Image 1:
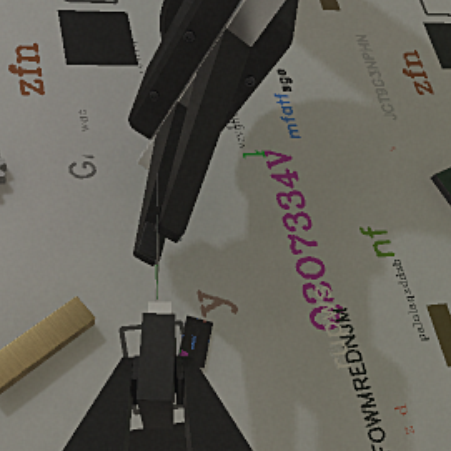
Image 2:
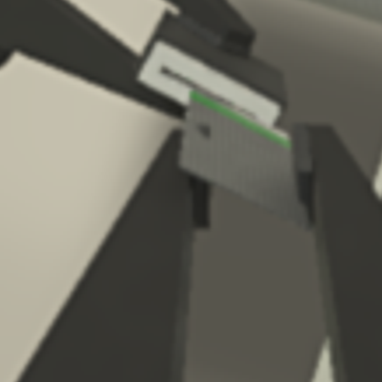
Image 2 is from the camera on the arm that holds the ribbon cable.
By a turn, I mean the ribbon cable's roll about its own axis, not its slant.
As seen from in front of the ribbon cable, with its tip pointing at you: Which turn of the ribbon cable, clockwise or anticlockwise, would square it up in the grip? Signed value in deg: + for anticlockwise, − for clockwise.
-29.6

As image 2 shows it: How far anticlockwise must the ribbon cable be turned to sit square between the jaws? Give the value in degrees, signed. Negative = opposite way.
+29.6

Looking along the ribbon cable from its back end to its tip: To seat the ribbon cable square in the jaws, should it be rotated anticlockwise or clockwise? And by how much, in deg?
anticlockwise, 29.6°
